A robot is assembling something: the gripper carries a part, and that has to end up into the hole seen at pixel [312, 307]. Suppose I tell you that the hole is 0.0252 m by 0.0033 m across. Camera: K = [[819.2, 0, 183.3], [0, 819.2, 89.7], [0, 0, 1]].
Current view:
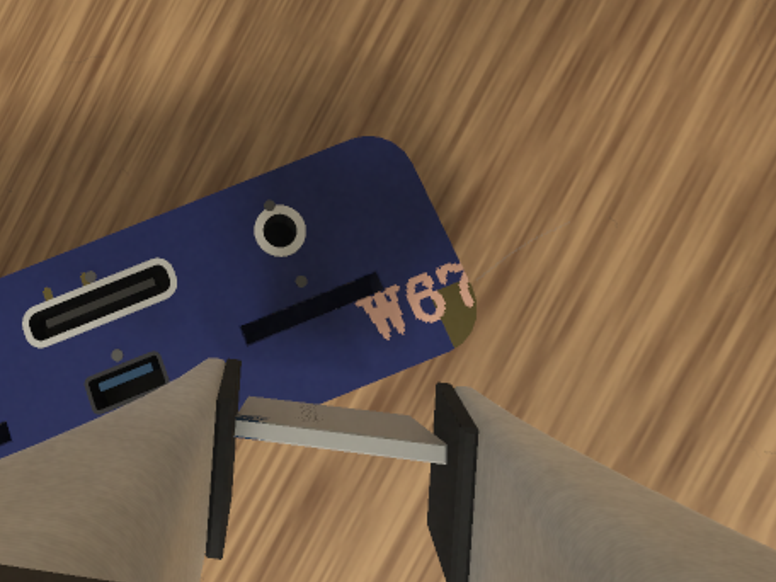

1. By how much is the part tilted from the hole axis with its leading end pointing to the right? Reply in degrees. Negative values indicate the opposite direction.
2.7

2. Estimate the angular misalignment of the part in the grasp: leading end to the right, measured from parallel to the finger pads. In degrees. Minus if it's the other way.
1.3

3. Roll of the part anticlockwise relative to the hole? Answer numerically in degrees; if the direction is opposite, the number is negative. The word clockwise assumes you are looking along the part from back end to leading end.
-27.0

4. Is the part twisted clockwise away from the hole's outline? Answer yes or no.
Yes

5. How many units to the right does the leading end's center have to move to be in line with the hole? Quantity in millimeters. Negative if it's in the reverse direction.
-0.7

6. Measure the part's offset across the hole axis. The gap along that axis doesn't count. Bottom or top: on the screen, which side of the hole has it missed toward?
bottom

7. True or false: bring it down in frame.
False
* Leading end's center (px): (327, 412)
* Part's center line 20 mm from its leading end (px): (333, 428)
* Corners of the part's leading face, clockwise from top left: (248, 395), (409, 415), (408, 430), (247, 410)
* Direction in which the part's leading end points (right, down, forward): [0.13, 0.27, 0.95]
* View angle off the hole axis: 4.5°

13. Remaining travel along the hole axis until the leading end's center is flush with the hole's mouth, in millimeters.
Hard to tell from nearly end-on: about 1 to 16 mm. A look from the side would help.
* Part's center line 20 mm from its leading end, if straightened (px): (340, 425)
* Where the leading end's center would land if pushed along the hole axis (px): (321, 406)
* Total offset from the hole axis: 15.8 mm
